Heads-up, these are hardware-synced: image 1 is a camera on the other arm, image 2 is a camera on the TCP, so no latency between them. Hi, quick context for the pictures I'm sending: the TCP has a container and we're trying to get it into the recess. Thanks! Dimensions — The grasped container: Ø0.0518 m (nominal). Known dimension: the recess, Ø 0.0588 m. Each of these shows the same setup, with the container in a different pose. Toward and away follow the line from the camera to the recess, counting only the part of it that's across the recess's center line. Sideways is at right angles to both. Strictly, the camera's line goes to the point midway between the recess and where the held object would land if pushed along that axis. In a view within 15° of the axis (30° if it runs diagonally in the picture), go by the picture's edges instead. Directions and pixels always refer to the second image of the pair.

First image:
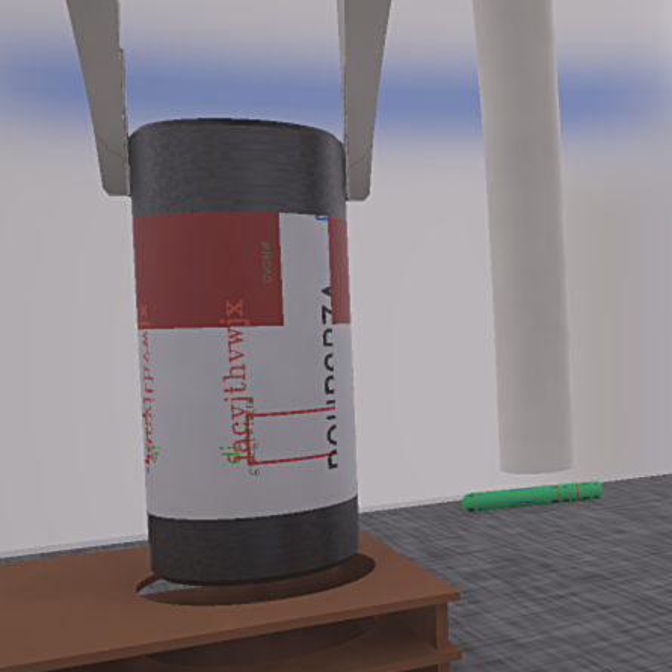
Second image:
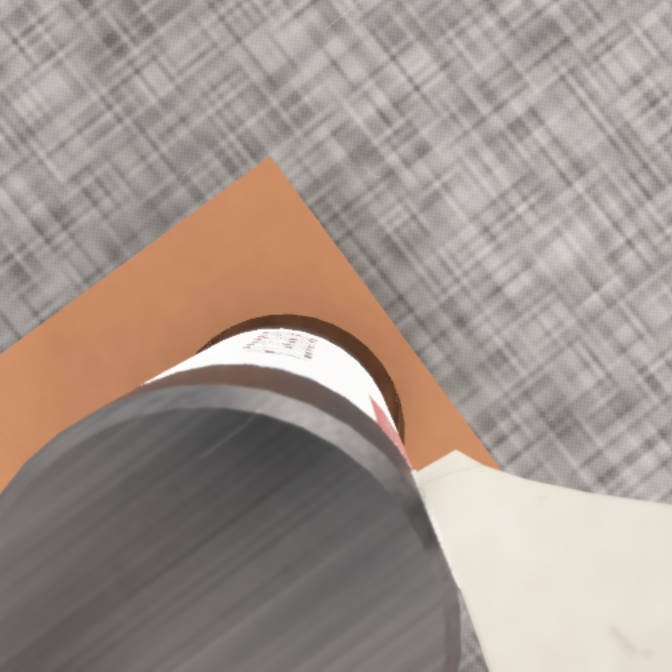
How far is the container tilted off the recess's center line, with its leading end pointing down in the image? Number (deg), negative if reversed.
0

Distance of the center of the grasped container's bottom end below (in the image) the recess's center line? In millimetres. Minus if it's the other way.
-1
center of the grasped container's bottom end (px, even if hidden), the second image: (280, 432)
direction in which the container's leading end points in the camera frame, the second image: [0.00, -0.01, 1.00]

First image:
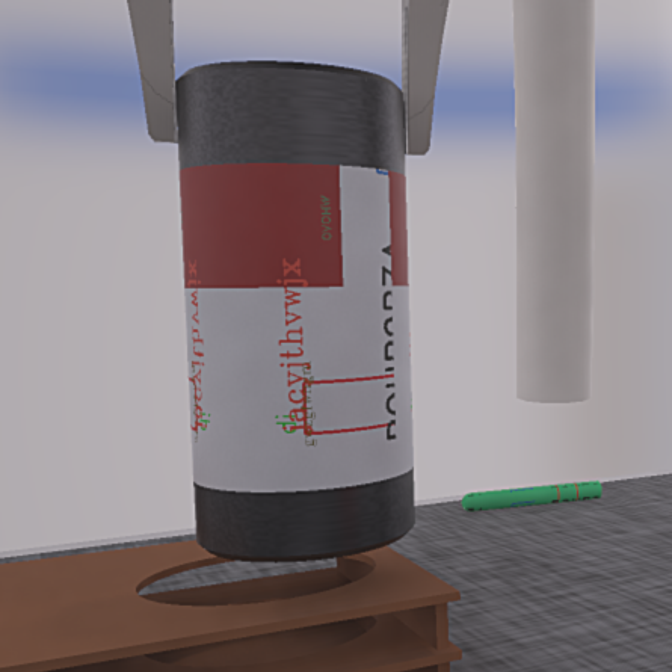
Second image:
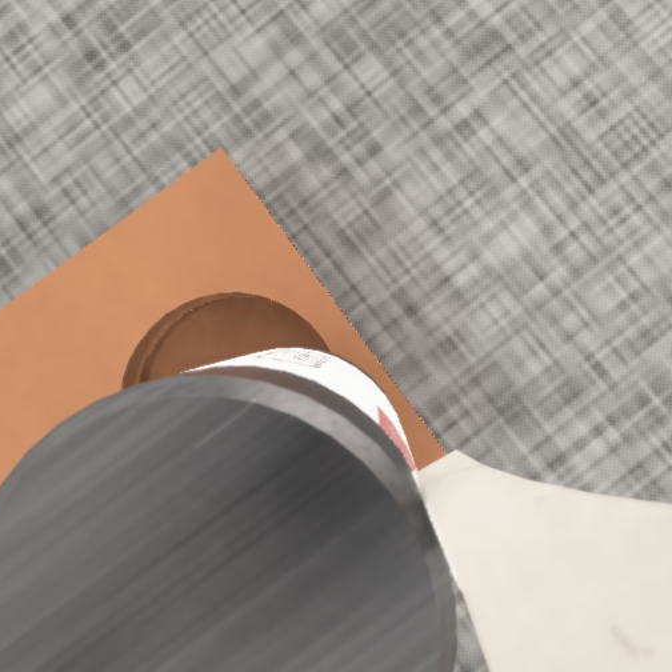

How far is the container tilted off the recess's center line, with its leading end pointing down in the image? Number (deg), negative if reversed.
-2

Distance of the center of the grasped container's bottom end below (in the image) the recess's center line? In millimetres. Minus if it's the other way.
11
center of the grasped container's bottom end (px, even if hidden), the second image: (297, 454)
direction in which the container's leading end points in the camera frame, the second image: [0.04, 0.04, 1.00]

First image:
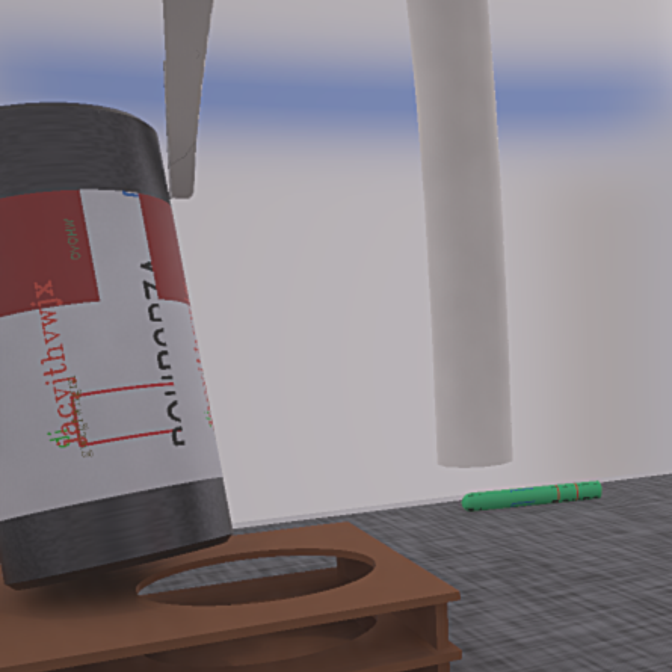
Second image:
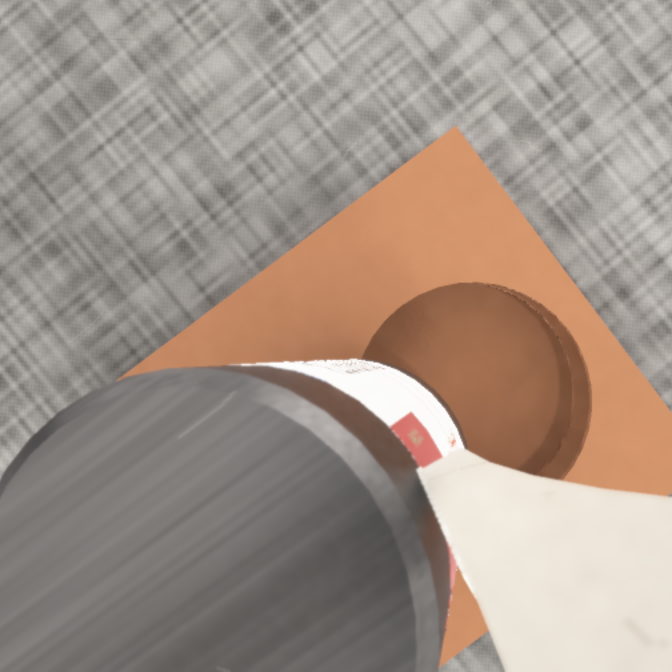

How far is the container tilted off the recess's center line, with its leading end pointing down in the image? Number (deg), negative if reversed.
4

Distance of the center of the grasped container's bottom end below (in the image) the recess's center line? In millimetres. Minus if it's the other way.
15
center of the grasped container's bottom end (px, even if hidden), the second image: (361, 468)
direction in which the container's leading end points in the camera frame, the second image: [0.19, 0.08, 0.98]

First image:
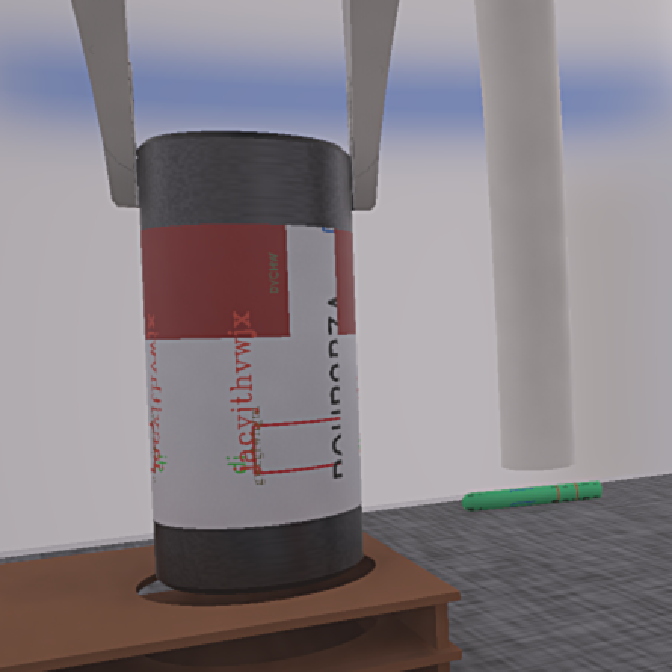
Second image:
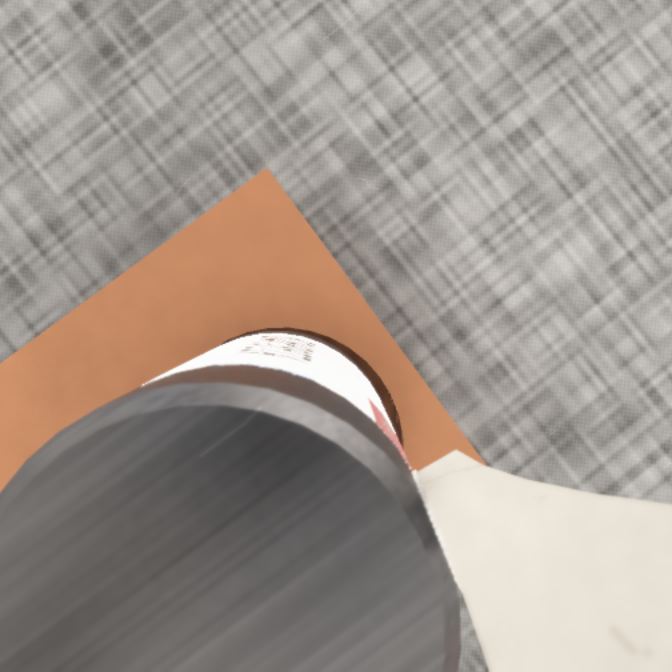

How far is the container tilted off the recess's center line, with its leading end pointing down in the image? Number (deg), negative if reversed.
0

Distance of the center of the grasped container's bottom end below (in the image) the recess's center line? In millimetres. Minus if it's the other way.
-3
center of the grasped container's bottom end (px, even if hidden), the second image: (278, 437)
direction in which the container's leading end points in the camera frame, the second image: [-0.01, 0.00, 1.00]

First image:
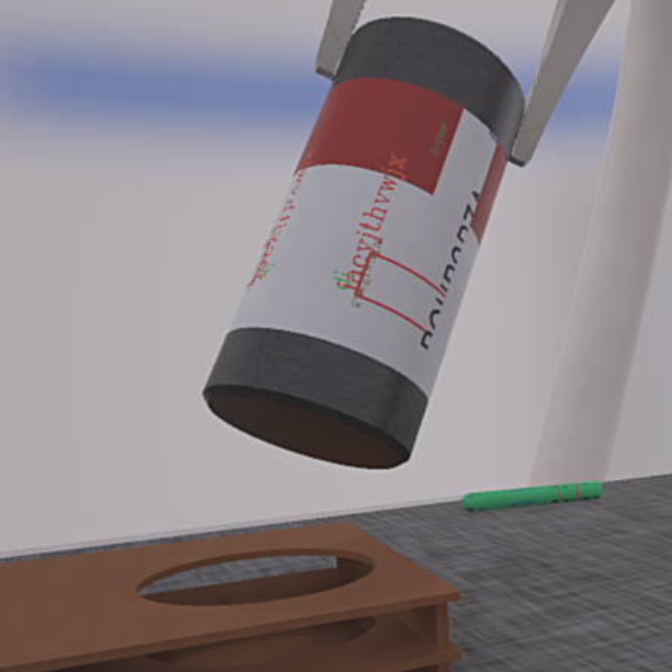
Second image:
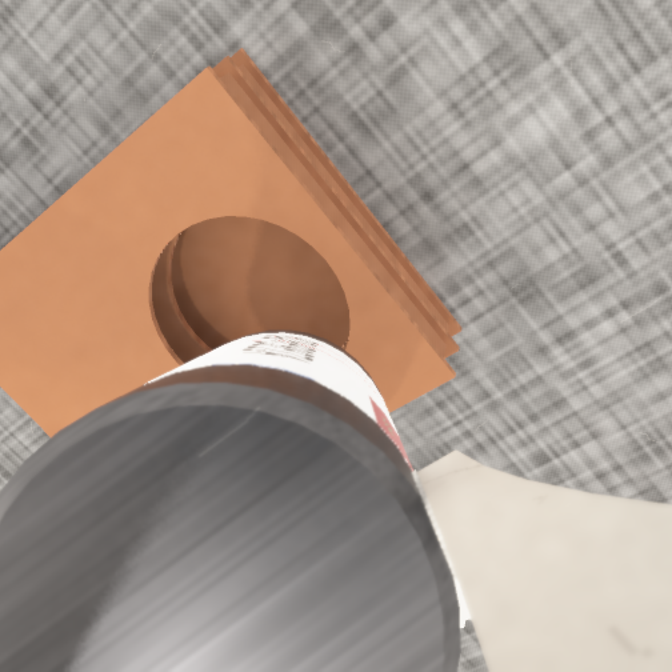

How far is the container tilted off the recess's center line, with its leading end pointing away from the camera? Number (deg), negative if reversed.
29

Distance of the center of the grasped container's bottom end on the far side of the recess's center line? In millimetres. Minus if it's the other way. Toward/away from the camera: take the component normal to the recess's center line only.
1
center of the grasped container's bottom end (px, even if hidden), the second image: (282, 436)
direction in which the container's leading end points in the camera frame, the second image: [0.00, 0.00, 1.00]

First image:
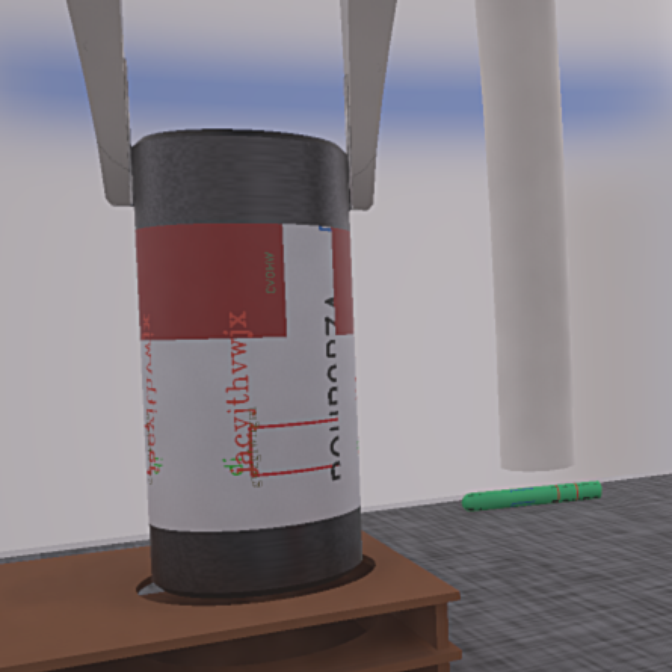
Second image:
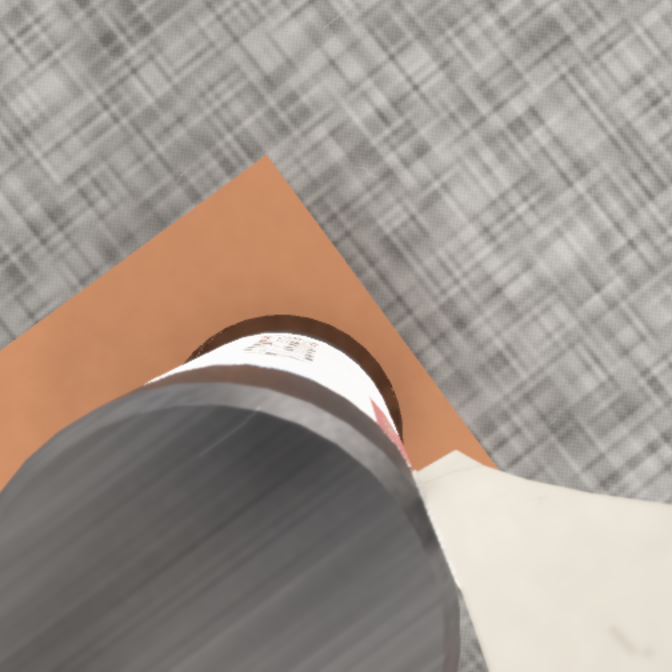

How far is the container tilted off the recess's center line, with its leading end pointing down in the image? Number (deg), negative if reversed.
0

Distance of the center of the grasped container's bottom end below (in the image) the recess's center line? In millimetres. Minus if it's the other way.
0
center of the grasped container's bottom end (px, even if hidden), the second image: (282, 437)
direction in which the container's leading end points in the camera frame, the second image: [0.00, 0.00, 1.00]
